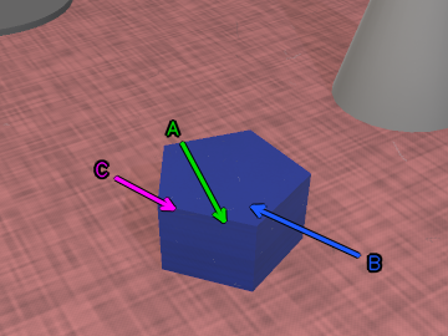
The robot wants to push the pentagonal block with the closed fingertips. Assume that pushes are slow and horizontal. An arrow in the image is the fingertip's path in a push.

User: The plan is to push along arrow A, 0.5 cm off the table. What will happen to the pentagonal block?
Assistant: It slides along with almost no turn.
